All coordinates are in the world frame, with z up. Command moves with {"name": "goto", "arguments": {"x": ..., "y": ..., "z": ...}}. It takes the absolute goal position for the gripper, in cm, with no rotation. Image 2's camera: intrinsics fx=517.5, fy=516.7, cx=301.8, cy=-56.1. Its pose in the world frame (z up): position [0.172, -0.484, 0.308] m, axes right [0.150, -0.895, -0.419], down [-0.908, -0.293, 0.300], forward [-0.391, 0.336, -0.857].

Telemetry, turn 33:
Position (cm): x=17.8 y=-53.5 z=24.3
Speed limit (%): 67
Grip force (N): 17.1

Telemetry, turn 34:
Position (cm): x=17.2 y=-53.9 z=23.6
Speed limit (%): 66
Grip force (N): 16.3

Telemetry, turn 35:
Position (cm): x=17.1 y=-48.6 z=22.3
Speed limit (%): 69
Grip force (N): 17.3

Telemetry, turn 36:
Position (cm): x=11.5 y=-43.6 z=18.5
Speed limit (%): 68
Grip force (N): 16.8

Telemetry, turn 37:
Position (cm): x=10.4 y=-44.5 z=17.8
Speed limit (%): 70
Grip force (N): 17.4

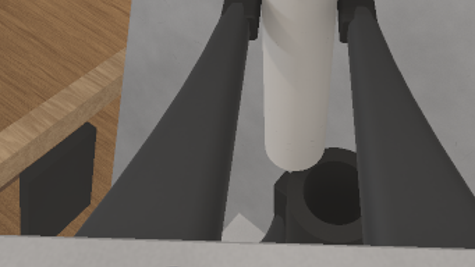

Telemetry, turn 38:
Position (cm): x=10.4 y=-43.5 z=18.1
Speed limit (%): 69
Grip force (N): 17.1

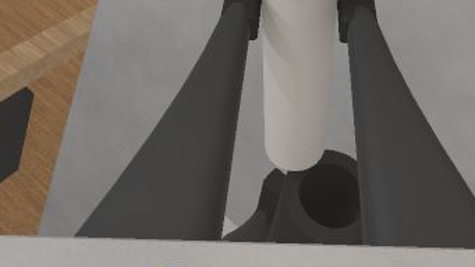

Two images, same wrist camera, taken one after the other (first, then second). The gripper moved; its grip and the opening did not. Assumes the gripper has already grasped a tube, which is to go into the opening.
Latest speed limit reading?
69%

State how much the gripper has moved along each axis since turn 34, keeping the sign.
x=-6.8 y=10.4 z=-5.5
